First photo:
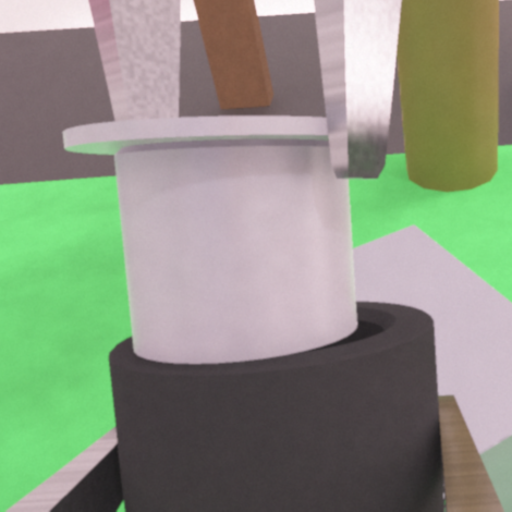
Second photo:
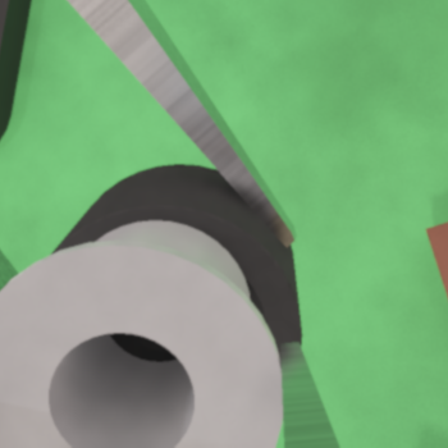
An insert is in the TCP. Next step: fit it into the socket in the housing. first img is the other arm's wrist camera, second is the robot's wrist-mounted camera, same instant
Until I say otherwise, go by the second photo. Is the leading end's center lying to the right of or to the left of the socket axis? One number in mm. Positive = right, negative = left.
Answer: -2.2
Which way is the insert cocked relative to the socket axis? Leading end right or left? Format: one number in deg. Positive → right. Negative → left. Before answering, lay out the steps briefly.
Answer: Leading end at (158, 310)
20 mm back along its center line: (134, 369)
If it were straight, that would be at (137, 370)
The difference has a component of 3.4 px left
At about 7.44 px/mm, that's 3.4 / 7.44 = 0.5 mm
Its back end leans asin(0.5 / 20) = 1° that way, so its leading end points right
=> 1
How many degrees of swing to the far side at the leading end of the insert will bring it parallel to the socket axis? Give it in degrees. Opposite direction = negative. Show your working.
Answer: Leading end at (158, 310)
20 mm back along its center line: (134, 369)
If it were straight, that would be at (137, 370)
The difference has a component of 0.1 px to the near side
At about 6.84 px/mm, that's 0.1 / 6.84 = 0.0 mm
Its back end leans asin(0.0 / 20) = 0° that way
=> 0
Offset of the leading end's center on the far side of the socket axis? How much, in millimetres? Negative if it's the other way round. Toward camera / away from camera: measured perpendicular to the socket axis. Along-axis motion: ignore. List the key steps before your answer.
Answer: The second photo: leading end at (158, 310), socket at (163, 340)
The first photo: leading end at (250, 332), socket at (280, 328)
Let g be the gap along the axis, d the offset away from the second photo's camera, and s the offset to the right in the second photo
s ≈ -2.2 mm
In the second photo it looks -4.3 mm out along the axis: 0.45 g + 0.89 d + 0.02 s = -4.3
In the first photo it looks -0.2 mm out along the axis: 0.98 g + 0.06 d + 0.18 s = -0.2
Solving: g = 0.5 mm, d = -5.0 mm
=> -5.0
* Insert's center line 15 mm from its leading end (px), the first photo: (242, 227)
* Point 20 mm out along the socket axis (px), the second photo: (143, 405)
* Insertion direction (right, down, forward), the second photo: [-0.05, -0.19, 0.98]
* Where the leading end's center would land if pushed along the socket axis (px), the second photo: (158, 308)
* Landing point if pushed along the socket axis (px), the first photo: (251, 336)
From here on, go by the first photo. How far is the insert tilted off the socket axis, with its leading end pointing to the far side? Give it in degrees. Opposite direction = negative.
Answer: 1
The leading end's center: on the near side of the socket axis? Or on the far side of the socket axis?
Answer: Near side
